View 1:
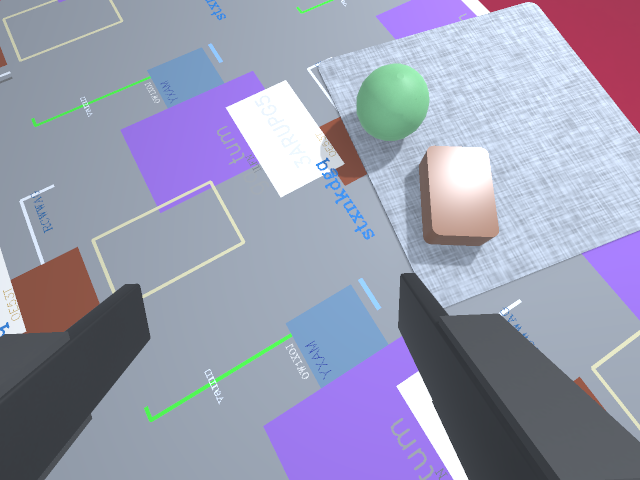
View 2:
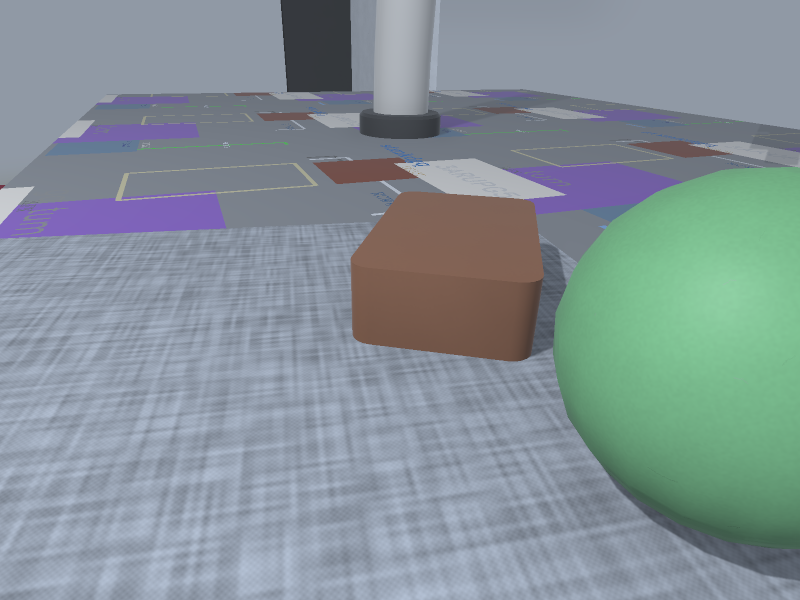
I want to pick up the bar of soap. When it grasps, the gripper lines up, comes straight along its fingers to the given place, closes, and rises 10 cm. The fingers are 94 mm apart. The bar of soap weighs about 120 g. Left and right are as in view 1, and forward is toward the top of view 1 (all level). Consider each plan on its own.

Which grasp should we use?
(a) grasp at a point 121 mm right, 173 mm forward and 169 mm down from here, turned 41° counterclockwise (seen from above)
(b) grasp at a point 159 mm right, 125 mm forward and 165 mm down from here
(b)
